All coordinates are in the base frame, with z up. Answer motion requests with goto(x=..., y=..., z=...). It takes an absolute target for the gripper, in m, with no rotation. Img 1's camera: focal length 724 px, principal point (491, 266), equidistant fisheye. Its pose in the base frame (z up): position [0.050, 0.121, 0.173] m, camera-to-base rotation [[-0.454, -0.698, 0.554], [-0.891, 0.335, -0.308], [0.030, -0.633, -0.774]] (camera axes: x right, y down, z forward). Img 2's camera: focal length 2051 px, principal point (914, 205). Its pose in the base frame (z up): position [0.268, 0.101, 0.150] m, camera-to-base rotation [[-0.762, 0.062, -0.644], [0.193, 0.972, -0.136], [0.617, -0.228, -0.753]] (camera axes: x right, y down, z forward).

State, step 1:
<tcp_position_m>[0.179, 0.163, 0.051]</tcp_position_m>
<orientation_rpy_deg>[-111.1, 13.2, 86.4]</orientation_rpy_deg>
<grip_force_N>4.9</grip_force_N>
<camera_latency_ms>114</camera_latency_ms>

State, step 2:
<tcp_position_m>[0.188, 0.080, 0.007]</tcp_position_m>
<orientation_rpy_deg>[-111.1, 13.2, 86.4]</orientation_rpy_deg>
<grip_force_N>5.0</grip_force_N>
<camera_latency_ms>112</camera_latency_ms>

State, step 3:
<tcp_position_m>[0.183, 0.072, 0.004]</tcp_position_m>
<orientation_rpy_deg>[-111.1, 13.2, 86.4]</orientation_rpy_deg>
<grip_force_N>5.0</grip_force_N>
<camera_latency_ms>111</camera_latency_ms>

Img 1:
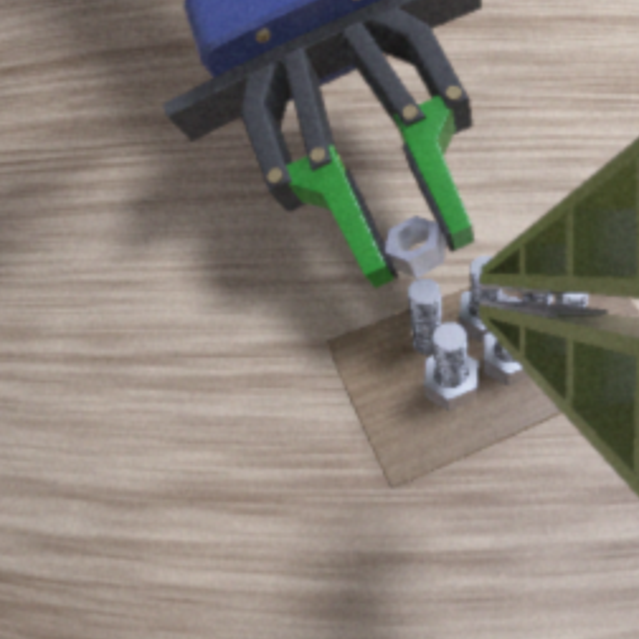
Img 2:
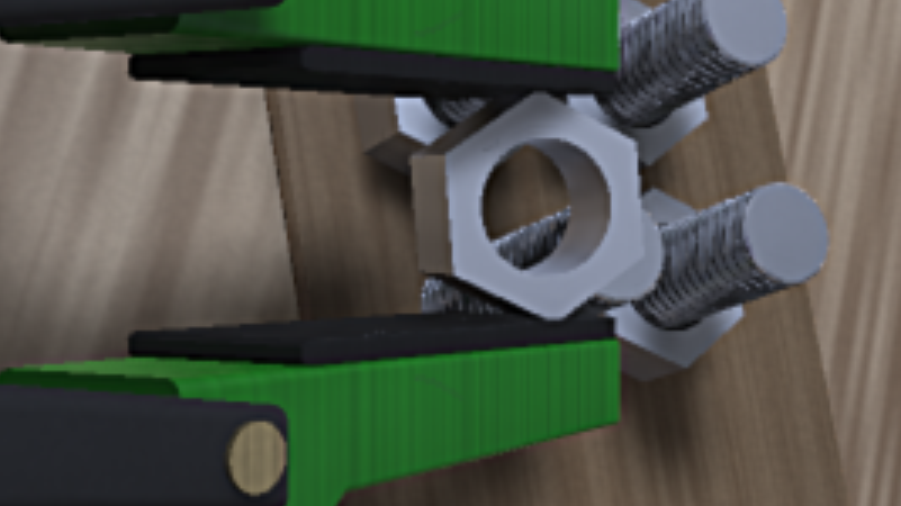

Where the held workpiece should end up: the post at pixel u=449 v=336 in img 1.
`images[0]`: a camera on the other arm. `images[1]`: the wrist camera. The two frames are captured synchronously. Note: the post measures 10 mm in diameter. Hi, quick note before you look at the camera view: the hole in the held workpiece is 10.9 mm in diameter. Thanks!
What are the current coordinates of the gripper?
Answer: [0.183, 0.072, 0.004]
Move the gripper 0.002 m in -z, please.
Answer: goto(x=0.183, y=0.072, z=0.002)
